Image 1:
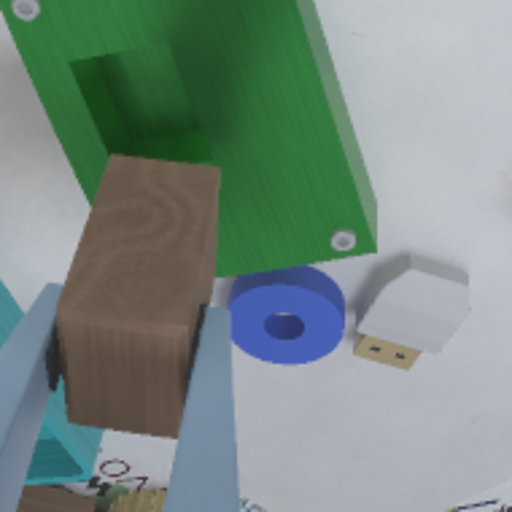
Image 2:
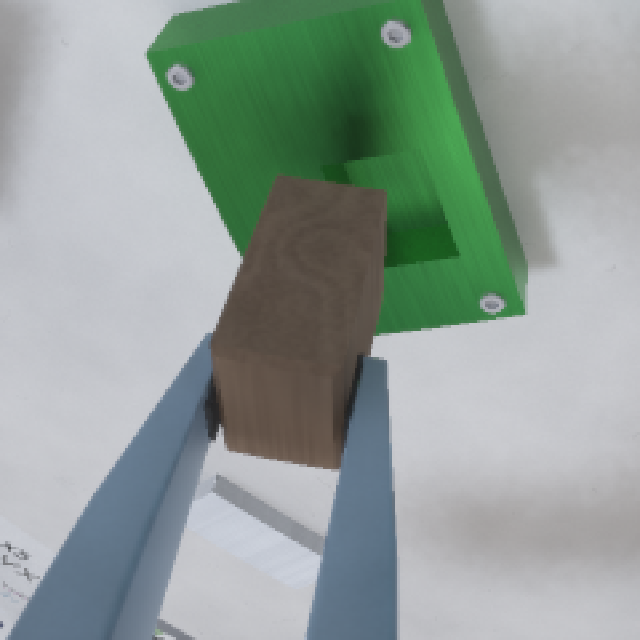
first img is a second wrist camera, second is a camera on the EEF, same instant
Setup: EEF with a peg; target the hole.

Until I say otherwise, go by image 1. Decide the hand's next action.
Swing the peg's back end 2.2° away from the camera, pivoting on its tip. Roll it 20.4° counterclockwise, as seen from its back end. Shift the peg 9 mm left and 6 mm toward the camera. Then push it straight in.

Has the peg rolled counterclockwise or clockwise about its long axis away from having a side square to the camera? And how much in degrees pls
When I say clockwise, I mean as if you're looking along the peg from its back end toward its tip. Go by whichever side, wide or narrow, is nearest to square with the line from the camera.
10.6° counterclockwise
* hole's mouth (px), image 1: (141, 112)
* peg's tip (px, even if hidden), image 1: (165, 214)
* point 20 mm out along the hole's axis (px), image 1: (117, 178)
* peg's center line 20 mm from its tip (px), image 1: (145, 292)
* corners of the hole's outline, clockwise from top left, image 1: (67, 61), (167, 42), (213, 159), (117, 175)
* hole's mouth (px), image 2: (391, 213)
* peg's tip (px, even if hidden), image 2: (333, 233)
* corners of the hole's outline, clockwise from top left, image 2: (319, 166), (420, 148), (460, 256), (364, 270)
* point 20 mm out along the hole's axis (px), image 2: (375, 284)
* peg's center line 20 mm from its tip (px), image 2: (307, 318)
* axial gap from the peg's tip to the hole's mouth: 18 mm
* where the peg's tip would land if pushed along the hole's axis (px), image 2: (351, 172)
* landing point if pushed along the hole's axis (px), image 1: (182, 153)
